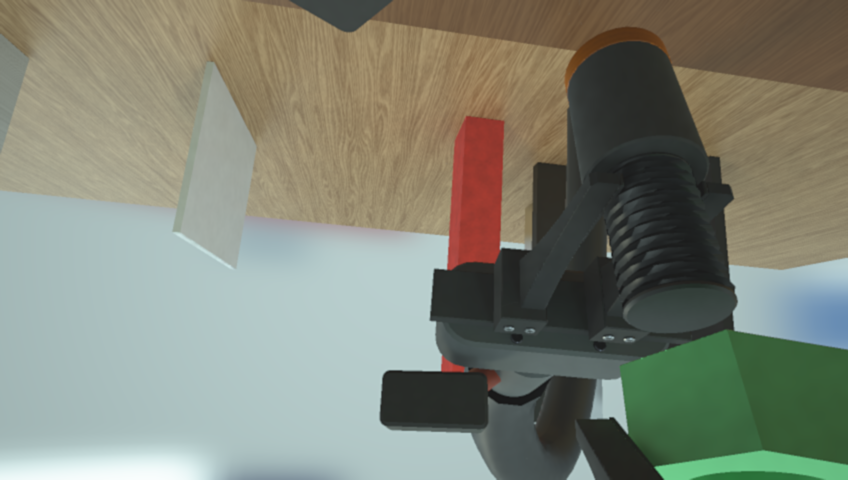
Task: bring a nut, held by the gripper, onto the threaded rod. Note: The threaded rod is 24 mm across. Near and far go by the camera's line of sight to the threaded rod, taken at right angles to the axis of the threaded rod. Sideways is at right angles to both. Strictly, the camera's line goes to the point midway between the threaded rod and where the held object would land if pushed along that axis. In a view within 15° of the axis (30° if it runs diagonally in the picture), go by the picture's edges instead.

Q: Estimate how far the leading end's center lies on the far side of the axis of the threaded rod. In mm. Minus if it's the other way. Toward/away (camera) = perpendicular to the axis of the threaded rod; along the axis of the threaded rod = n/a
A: 4.0
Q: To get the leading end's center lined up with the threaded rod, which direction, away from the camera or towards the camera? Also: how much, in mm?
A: 4.0 mm towards
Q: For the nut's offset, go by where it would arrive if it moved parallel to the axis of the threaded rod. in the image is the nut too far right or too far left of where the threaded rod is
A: too far right
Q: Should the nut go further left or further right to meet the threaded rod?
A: left
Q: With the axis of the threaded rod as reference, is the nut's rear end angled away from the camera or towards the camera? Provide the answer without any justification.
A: Towards
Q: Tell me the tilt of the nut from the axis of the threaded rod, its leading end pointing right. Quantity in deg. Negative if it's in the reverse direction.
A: 1
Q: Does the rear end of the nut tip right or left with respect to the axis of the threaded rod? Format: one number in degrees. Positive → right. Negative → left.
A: -1
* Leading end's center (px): [727, 383]
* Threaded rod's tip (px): [679, 312]
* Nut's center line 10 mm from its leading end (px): [741, 432]
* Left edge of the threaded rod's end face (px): [627, 320]
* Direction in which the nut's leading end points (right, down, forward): [0.15, -0.76, 0.64]
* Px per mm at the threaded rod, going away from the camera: 2.0
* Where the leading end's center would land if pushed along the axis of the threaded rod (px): [707, 316]
